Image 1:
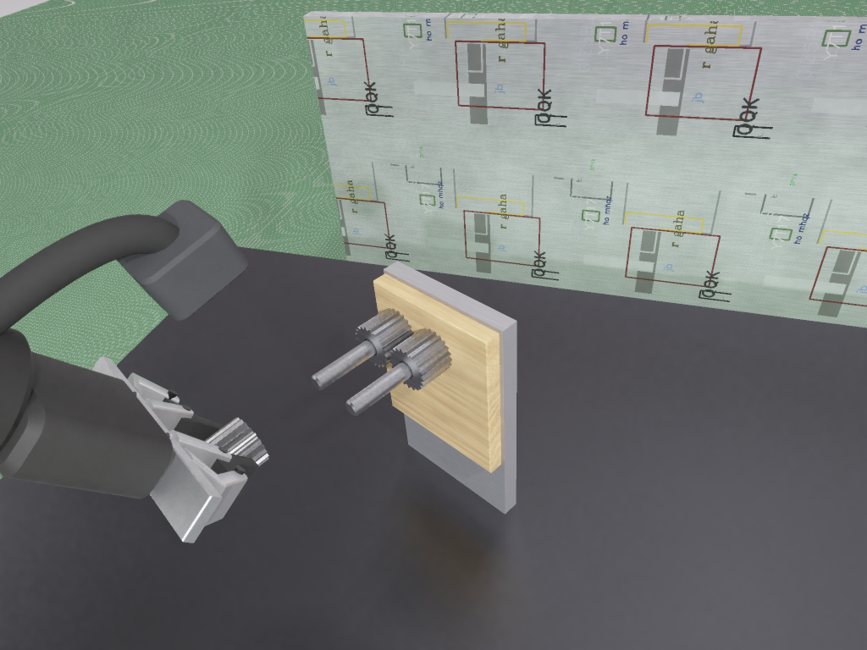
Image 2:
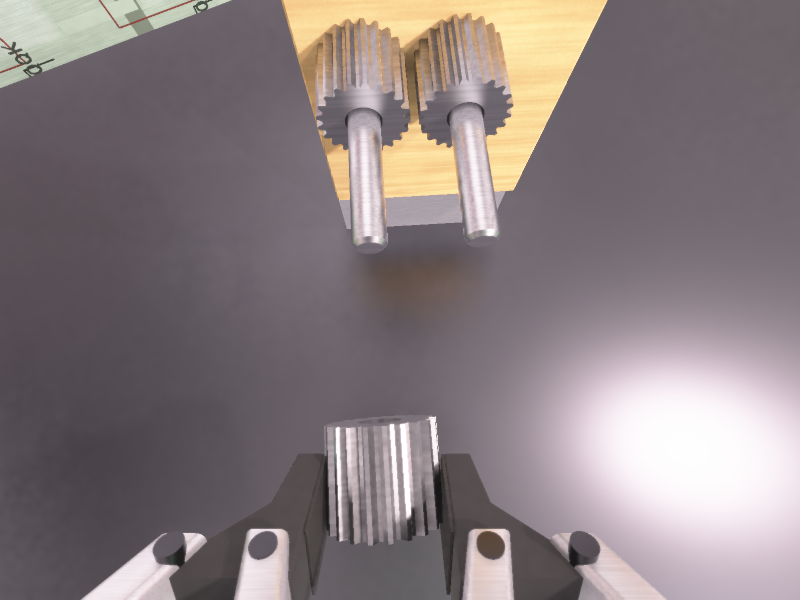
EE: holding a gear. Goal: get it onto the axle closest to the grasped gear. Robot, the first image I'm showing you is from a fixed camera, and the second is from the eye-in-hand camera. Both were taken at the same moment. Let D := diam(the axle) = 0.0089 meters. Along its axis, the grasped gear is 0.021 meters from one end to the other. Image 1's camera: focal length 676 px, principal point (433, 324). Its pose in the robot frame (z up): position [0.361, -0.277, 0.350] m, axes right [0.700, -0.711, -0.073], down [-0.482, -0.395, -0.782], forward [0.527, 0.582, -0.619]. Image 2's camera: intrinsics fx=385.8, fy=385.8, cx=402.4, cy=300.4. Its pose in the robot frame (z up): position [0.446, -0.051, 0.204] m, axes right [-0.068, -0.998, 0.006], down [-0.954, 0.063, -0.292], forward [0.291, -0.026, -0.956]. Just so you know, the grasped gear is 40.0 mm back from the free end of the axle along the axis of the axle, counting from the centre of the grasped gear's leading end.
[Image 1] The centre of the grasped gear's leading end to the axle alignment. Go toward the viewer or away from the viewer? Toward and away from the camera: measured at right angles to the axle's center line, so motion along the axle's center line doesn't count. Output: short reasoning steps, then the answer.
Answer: Image 1: leading end at (252, 438), axle at (315, 384)
Image 2: leading end at (380, 420), axle at (369, 248)
Let g be the gap along the axis, d the offset away from image 1's camera, and s the offset downward in image 1
s ≈ 4.9 mm
In image 1 it looks 39.1 mm out along the axis: 0.93 g + 0.36 d = 39.1
In image 2 it looks 0.6 mm across the axis (right is positive): -0.66 d + 0.75 s = 0.6
Solving: g = 40.2 mm, d = 4.7 mm
=> Toward

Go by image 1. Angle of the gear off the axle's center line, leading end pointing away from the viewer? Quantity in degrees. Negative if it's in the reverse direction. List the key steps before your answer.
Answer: If it were straight, the gear would be seen about 76° from end-on
It's seen about 79° from end-on
Its rear end leans 79 - 76 = 3° away from the viewer, so its leading end points toward the viewer
=> -3

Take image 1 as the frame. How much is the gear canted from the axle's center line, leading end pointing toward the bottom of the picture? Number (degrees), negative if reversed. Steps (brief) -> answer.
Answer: Leading end at (252, 438)
10 mm back along its center line: (235, 451)
If it were straight, that would be at (234, 450)
The difference has a component of 1.3 px toward the bottom of the picture
At about 2.11 px/mm, that's 1.3 / 2.11 = 0.6 mm
Its rear end leans asin(0.6 / 10) = 3° that way, so its leading end points toward the top of the picture
=> -3

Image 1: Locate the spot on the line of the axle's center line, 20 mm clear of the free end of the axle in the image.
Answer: (283, 405)

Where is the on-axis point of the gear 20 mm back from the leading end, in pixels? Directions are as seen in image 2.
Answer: (385, 516)

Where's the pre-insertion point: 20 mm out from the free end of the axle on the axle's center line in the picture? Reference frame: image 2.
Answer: (373, 328)

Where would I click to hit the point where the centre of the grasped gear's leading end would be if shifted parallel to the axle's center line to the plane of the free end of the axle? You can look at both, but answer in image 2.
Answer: (372, 259)

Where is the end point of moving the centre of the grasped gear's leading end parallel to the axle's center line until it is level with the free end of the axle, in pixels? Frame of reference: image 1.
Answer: (317, 393)
